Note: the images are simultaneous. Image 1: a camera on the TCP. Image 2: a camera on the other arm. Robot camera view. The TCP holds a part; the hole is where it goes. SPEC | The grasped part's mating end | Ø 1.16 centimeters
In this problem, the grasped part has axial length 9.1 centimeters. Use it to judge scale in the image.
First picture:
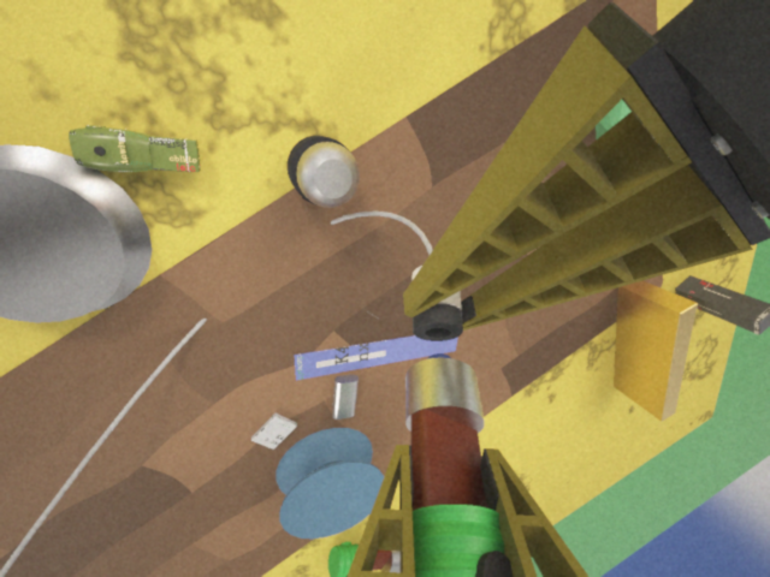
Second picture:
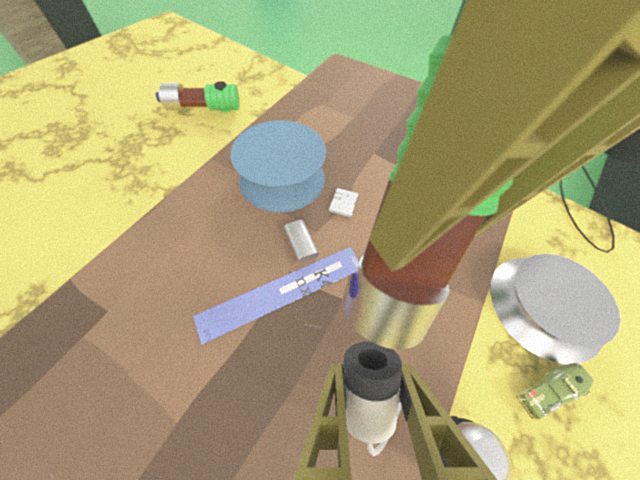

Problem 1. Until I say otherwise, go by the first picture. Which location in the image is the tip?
[439, 361]

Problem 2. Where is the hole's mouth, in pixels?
[437, 333]

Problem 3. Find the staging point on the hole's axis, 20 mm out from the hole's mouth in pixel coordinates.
[439, 376]

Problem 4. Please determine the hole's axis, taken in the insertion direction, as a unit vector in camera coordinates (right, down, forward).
[0.03, -0.88, 0.48]

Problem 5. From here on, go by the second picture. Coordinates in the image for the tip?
[378, 331]

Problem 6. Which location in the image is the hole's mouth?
[372, 358]

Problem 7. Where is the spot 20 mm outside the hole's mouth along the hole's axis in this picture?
[375, 315]

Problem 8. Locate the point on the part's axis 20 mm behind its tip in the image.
[395, 292]

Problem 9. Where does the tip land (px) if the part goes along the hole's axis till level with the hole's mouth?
[376, 360]

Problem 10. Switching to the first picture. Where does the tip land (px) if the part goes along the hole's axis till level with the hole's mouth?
[437, 331]

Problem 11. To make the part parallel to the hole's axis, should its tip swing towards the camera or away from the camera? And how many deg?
18° towards

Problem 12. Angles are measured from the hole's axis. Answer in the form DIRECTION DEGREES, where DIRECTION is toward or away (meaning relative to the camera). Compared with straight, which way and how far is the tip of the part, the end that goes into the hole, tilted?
away 18

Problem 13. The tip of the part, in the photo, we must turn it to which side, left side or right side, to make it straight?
right

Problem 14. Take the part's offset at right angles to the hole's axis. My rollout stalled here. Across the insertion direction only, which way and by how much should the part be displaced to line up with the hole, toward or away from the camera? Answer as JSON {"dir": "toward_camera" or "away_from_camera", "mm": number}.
{"dir": "away_from_camera", "mm": 2}

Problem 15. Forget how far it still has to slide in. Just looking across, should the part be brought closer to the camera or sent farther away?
farther away

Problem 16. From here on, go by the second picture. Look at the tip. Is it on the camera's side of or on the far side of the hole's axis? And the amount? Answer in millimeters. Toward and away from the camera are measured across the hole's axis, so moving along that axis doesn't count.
1 mm to the camera's side

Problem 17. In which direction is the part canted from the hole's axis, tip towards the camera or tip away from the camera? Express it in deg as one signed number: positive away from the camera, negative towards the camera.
11
